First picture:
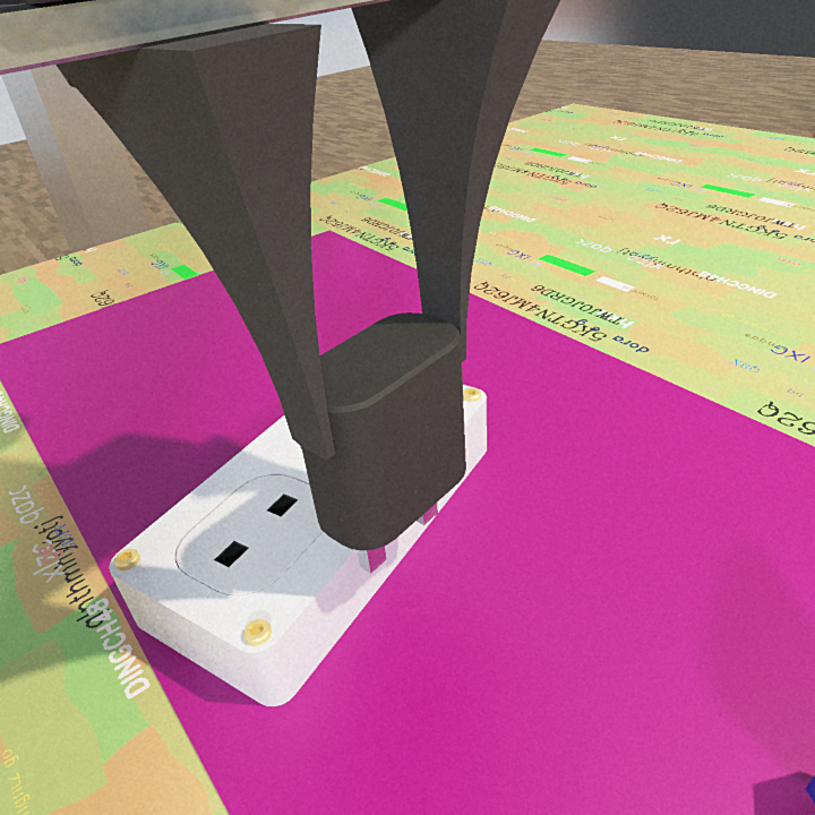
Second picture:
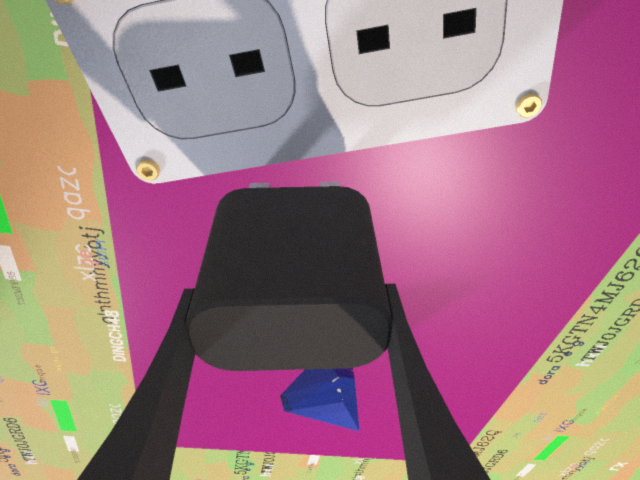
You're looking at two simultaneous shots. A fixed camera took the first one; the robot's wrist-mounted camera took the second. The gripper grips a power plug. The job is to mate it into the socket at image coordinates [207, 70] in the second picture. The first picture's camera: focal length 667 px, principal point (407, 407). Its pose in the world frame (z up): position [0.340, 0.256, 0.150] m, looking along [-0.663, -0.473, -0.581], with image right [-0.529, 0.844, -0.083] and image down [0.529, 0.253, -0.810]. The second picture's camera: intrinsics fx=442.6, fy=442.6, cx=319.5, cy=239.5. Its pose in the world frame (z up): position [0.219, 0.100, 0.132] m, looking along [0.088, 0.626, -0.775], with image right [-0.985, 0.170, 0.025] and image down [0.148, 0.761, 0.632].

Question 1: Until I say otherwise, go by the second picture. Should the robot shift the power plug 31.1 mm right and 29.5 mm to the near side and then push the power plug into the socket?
No. That move goes the wrong way. Roll the power plug 9.3 degrees counterclockwise, as seen from its back end. Shift the power plug 31.1 mm left and 29.5 mm to the near side. Then push it straight in.
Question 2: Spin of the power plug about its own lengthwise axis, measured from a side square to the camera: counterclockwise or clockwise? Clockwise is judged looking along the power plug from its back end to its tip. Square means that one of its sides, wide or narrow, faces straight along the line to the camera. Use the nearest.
Counterclockwise
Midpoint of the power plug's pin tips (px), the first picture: (400, 540)
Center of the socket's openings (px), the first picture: (257, 528)
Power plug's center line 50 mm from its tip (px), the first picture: (381, 393)
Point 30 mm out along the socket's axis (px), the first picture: (234, 449)
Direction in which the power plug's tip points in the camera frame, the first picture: [0.08, 0.81, 0.58]
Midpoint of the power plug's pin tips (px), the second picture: (295, 186)
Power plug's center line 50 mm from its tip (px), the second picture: (291, 302)
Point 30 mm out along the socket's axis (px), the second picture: (183, 117)
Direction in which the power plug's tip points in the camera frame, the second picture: [-0.03, -0.63, 0.77]
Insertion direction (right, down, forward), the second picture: [-0.03, -0.63, 0.77]
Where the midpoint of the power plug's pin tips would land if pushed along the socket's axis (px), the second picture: (295, 186)
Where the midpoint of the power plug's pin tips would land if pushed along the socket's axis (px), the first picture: (400, 540)
